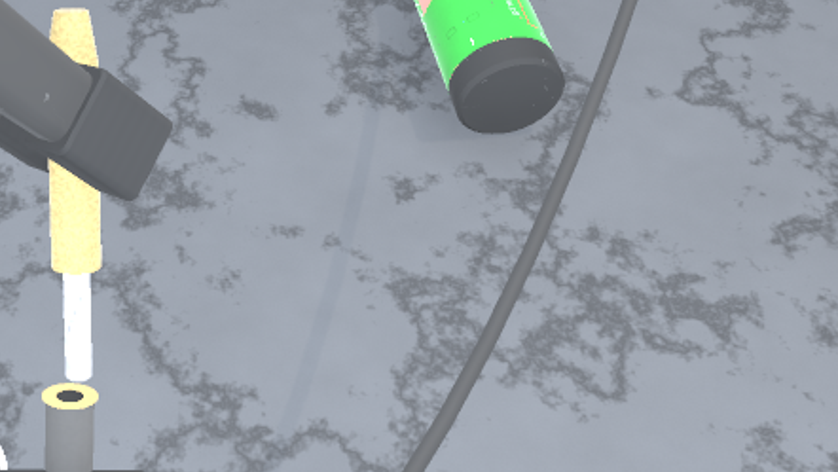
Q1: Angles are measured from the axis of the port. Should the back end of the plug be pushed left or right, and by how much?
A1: Right, 2.0°

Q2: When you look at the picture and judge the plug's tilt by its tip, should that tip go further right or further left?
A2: The tip should go further left.

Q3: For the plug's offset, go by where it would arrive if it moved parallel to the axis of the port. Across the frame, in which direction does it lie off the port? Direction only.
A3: right

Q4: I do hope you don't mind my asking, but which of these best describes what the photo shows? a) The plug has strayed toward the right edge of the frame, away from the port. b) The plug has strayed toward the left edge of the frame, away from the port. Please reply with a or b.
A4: a

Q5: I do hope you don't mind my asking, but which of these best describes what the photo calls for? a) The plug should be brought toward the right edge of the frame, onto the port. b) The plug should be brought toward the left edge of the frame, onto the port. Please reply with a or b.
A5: b

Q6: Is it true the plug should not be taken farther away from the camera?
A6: No

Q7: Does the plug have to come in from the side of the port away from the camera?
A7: No

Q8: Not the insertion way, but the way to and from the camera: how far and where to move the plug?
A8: 1.5 mm farther from the camera
